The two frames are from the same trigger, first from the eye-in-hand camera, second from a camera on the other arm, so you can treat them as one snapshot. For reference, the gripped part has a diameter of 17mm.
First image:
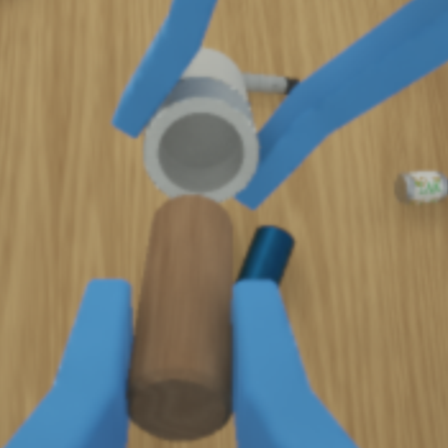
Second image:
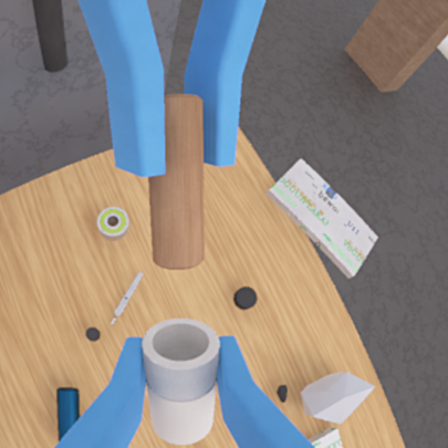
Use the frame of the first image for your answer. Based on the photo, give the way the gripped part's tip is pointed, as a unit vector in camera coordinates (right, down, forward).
[0.01, -0.43, 0.90]
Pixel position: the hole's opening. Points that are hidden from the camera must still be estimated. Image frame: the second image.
(180, 341)
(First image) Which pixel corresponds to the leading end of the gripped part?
(192, 225)
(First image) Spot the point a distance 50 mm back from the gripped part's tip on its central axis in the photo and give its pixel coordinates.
(179, 400)
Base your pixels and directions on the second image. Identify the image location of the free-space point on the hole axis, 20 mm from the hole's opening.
(180, 295)
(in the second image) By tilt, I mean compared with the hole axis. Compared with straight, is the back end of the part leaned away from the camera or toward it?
Away from the camera
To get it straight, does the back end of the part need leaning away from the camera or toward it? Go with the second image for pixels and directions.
Toward the camera
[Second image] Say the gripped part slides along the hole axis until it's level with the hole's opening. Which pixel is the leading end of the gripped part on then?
(179, 332)
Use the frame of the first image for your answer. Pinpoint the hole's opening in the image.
(201, 153)
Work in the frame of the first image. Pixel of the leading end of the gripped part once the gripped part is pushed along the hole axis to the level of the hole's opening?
(191, 169)
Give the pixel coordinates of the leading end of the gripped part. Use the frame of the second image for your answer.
(178, 261)
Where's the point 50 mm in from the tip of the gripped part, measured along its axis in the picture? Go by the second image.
(174, 105)
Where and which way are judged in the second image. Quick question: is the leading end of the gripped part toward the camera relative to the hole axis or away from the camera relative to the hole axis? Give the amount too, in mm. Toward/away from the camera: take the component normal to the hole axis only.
away, 5 mm
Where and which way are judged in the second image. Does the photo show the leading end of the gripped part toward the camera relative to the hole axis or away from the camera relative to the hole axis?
away
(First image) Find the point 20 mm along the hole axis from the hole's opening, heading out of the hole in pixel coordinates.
(202, 187)
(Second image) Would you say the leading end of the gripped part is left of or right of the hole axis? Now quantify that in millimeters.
0 mm
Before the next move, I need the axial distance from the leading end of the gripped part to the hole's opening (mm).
30 mm
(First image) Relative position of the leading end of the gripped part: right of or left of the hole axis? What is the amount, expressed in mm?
left, 2 mm
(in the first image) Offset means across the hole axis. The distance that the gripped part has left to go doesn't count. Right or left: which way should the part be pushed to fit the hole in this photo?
It should be pushed to the right.
